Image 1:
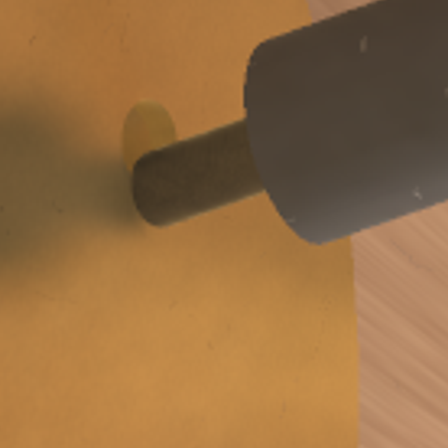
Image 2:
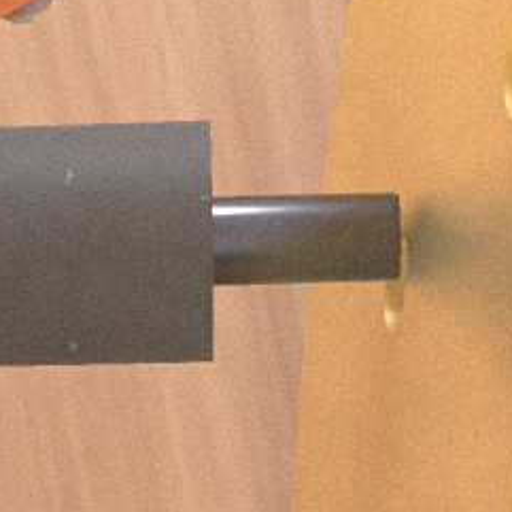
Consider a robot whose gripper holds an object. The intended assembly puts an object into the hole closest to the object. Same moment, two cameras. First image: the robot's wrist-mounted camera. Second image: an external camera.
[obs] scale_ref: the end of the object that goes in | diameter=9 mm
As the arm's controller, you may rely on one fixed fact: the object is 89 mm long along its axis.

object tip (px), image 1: (153, 190)
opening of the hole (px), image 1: (150, 142)
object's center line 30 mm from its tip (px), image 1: (392, 106)
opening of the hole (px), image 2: (395, 281)
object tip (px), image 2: (398, 236)
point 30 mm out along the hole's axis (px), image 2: (98, 257)
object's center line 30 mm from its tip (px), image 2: (94, 244)
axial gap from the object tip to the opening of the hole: 1 mm
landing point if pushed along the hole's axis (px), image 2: (407, 237)
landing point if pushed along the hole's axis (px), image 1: (146, 191)

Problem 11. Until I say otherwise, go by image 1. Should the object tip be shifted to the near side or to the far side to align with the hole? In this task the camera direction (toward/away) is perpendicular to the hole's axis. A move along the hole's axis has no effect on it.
far side

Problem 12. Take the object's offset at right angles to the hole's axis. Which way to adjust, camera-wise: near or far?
Far.

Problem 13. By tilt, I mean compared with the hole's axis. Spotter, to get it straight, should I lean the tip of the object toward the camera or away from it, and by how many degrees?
Away from the camera, 5°

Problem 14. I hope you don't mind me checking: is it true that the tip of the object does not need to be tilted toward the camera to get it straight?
Yes

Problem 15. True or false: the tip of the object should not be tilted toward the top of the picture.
False

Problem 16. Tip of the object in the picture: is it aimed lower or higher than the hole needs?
lower

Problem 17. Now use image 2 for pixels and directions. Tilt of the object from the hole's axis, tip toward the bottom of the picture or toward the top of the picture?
up

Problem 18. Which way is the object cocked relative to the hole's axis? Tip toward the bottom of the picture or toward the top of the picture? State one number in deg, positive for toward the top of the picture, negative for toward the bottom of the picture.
6
